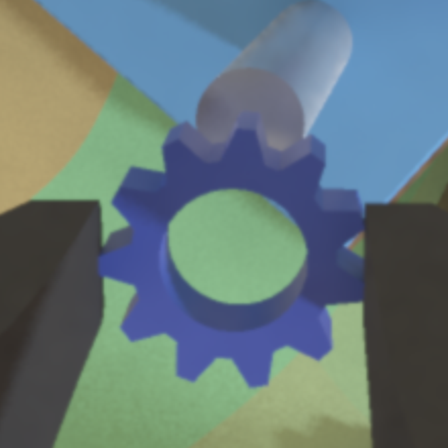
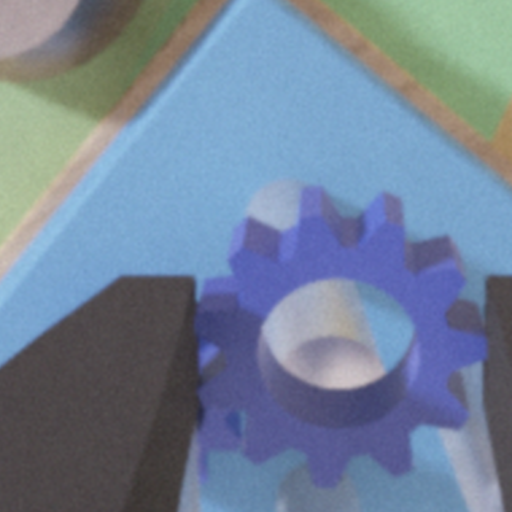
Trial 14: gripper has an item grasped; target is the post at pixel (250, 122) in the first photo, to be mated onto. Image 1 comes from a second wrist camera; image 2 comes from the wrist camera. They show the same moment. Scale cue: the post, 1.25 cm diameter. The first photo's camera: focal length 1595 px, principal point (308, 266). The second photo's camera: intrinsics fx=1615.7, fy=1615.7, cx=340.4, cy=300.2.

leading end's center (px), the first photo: (238, 237)
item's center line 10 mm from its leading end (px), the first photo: (233, 261)
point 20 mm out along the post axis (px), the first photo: (221, 160)
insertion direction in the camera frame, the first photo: [0.11, -0.28, 0.95]
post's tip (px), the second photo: (329, 389)
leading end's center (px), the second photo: (338, 318)
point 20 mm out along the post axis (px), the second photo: (349, 469)
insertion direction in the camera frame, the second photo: [-0.10, -0.33, 0.94]
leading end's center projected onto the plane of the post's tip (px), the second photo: (331, 291)
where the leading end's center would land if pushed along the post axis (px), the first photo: (249, 218)

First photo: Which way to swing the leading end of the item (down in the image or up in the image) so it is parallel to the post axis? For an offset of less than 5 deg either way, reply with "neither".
neither

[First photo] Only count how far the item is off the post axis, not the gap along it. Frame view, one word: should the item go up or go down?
up

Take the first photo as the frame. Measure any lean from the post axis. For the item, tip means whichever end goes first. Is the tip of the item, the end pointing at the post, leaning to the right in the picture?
No

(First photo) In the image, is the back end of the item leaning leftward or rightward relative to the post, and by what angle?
Rightward, 5.9°
